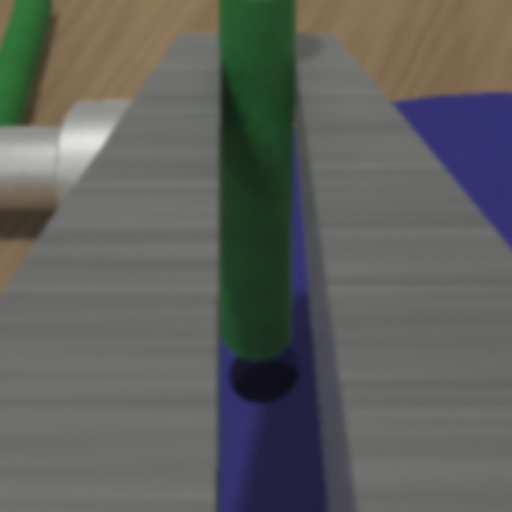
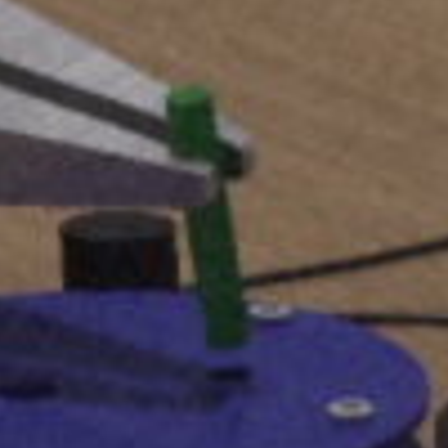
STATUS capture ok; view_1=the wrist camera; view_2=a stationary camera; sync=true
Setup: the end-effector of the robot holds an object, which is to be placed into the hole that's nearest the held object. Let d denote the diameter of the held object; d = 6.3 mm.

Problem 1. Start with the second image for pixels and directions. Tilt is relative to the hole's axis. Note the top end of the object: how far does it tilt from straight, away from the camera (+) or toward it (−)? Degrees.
-8°

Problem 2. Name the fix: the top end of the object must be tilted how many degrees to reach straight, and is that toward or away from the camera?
8 degrees away from the camera

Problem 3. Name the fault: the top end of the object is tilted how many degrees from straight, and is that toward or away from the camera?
8 degrees toward the camera

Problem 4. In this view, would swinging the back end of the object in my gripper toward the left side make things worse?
Yes
